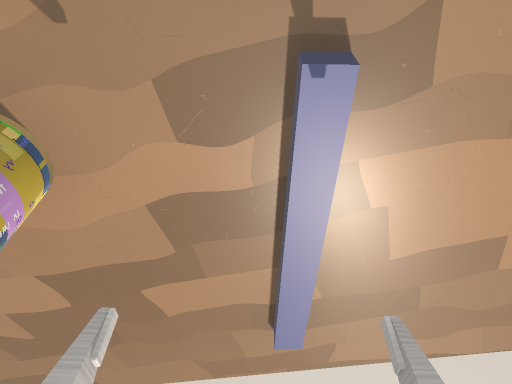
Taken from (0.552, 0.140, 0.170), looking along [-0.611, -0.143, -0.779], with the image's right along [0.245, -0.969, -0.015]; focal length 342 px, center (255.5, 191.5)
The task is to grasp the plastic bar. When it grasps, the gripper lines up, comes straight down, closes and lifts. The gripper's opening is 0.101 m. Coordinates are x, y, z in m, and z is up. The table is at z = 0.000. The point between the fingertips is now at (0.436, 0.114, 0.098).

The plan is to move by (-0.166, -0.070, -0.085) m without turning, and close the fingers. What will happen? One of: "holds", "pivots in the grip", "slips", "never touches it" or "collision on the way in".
holds

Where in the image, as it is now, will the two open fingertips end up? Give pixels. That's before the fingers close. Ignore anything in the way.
(229, 337) and (341, 340)
